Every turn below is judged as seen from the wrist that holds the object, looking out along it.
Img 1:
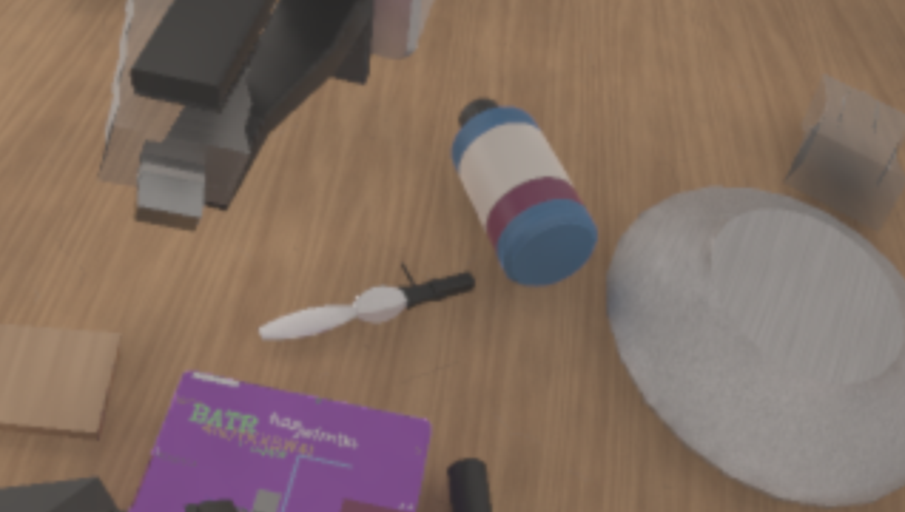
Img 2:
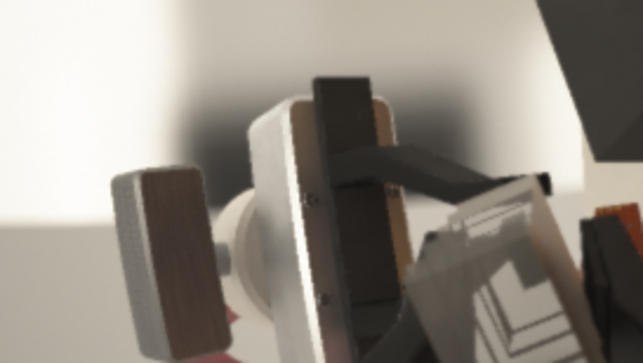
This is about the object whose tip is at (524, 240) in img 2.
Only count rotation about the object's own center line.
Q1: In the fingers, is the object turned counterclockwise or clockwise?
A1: counterclockwise

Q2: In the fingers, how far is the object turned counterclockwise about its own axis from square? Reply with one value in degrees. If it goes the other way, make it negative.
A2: 18
